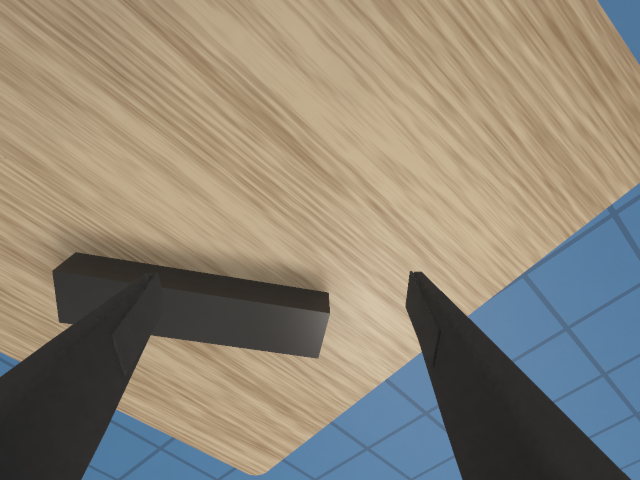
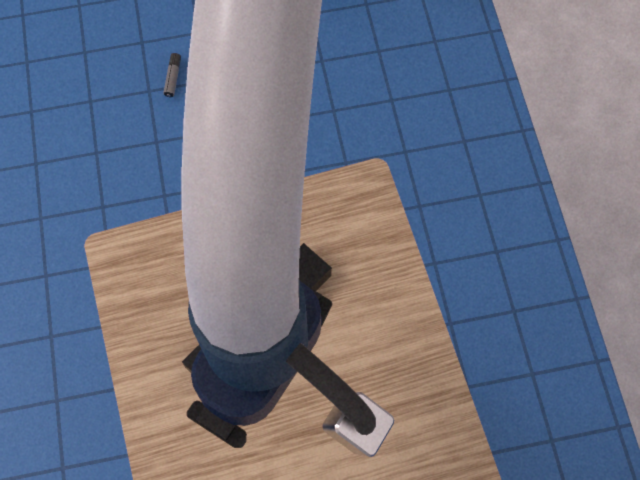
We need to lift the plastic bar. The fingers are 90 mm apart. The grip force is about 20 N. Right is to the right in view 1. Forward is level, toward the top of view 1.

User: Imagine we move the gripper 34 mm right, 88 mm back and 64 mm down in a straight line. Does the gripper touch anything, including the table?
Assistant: Yes
